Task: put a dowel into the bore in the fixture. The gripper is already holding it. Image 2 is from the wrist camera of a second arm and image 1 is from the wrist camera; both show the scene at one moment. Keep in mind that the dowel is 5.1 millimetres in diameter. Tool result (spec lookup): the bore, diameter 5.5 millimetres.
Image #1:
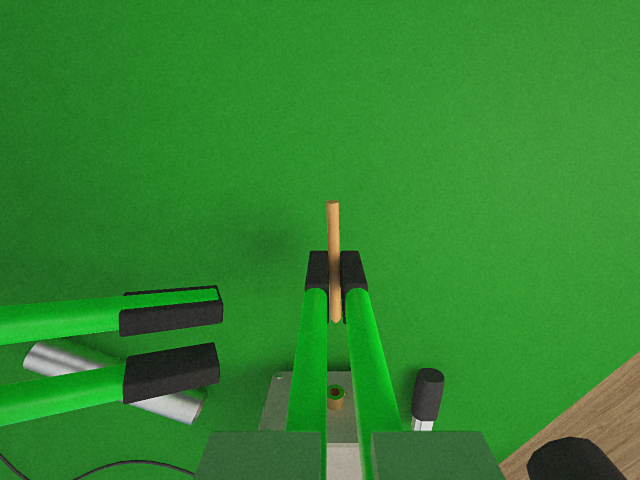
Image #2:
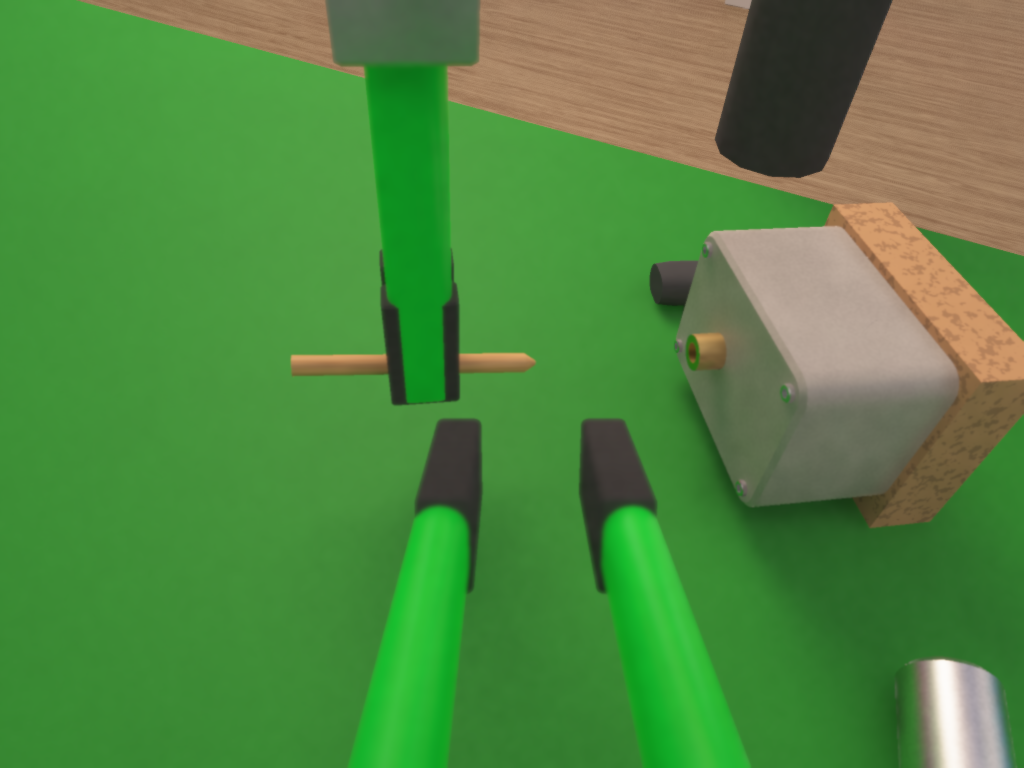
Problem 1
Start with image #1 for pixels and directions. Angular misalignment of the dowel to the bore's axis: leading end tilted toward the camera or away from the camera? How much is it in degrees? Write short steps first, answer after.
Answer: If it were straight, the dowel would be seen about 55° from end-on
It's seen about 49° from end-on
Its tail end leans 55 - 49 = 6° toward the camera, so its leading end points away from the camera
Answer: away, 6°
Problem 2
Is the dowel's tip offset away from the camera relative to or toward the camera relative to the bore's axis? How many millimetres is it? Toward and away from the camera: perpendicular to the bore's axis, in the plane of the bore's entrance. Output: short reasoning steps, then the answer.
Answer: Image #1: leading end at [335, 322], bore at [334, 391]
Image #2: leading end at [534, 362], bore at [692, 352]
Let g be the gap along the axis, d the offset away from image #1's camera, and s the offset to the right in image #1
s ≈ 0.1 mm
In image #1 it looks 30.2 mm out along the axis: 0.69 g + 0.73 d = 30.2
In image #2 it looks 40.7 mm out along the axis: 0.93 g + 0.28 d + 0.26 s = 40.7
Solving: g = 43.7 mm, d = 0.0 mm
Answer: 0.0 mm
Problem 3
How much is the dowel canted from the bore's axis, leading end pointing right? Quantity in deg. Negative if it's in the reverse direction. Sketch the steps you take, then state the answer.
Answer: Leading end at [335, 322]
50 mm back along its center line: [333, 228]
If it were straight, that would be at [336, 224]
The difference has a component of 3.7 px left
At about 2.35 px/mm, that's 3.7 / 2.35 = 1.6 mm
Its tail end leans asin(1.6 / 50) = 2° that way, so its leading end points right
Answer: 2
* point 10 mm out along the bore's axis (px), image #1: [335, 377]
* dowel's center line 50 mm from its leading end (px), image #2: [341, 365]
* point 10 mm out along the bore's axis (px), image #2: [657, 354]
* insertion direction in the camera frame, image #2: [0.99, -0.07, 0.14]
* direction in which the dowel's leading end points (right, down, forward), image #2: [0.97, -0.02, 0.24]
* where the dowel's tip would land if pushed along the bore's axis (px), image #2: [692, 352]
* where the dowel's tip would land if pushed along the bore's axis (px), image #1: [335, 391]
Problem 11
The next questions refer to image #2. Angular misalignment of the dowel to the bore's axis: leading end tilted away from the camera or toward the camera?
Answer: away
